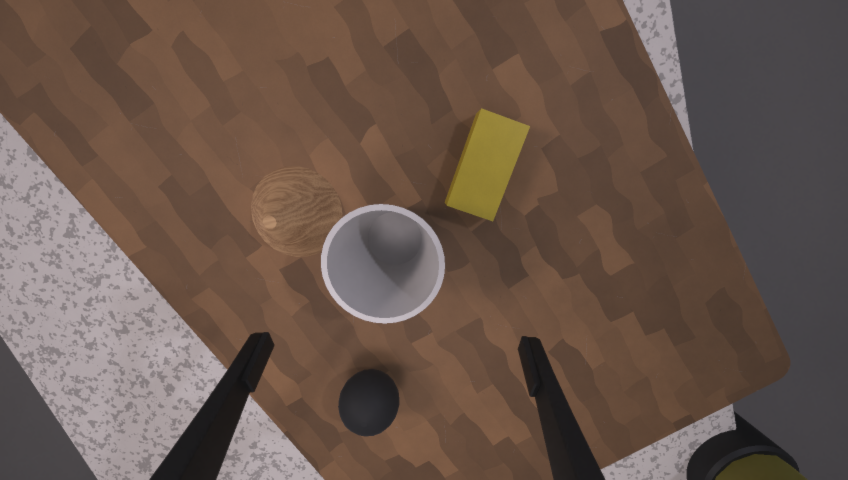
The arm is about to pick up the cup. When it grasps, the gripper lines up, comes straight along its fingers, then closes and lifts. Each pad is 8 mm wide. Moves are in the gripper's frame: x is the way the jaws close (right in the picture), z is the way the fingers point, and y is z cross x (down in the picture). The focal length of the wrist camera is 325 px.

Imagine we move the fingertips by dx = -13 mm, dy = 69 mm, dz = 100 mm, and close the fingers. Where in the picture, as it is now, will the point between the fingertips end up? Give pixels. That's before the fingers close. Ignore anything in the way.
[392, 283]

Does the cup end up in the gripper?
No

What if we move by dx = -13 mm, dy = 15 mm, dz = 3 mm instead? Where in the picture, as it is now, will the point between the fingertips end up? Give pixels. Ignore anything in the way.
[367, 354]

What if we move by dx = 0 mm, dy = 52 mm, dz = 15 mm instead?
[402, 376]

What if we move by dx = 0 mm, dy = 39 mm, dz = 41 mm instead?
[404, 320]

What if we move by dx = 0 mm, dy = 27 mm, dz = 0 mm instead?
[398, 378]
